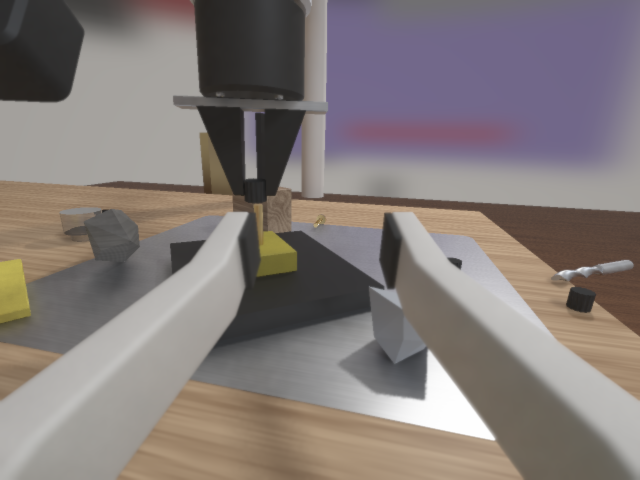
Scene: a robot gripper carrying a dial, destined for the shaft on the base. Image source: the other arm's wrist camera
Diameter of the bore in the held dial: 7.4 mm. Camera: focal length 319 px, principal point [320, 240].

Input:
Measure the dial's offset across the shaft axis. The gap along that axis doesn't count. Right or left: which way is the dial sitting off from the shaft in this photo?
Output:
left
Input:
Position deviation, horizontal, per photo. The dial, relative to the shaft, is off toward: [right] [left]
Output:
Left
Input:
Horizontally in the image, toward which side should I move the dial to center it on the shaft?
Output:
The right.
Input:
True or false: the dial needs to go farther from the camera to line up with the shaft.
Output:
True
